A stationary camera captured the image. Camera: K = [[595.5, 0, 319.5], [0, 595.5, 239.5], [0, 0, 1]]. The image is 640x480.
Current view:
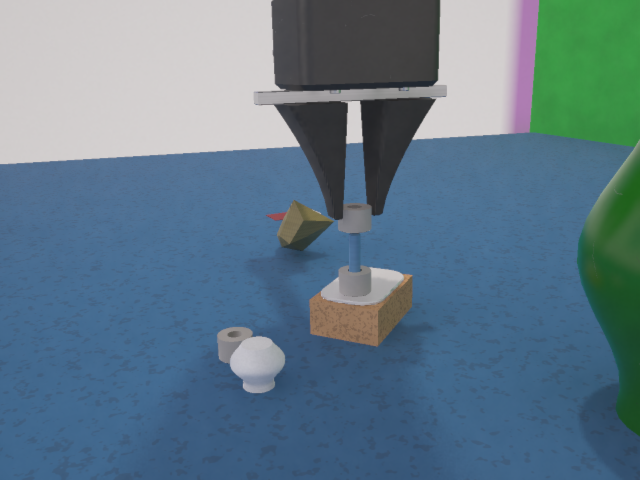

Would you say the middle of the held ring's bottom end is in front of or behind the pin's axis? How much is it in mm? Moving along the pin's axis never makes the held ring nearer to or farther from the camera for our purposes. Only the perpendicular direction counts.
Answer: 0.5 mm in front
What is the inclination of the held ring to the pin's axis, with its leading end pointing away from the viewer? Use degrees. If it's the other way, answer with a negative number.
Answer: 0
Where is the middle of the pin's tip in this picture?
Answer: (354, 233)
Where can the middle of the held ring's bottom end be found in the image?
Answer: (354, 229)
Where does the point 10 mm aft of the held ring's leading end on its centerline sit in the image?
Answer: (354, 210)
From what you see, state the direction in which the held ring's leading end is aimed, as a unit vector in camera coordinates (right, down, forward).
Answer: [0.02, 0.96, 0.27]
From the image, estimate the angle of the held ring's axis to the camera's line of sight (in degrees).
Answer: 75
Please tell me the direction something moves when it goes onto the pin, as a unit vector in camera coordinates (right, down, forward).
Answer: [0.02, 0.96, 0.27]
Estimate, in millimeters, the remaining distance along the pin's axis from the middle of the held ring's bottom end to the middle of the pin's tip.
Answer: 2.3 mm
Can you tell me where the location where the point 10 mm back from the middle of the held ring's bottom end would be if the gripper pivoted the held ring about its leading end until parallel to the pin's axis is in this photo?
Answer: (354, 210)
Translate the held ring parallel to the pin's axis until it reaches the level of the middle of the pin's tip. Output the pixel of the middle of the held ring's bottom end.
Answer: (354, 233)
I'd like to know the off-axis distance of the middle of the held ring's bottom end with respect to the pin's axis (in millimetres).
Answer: 0.5
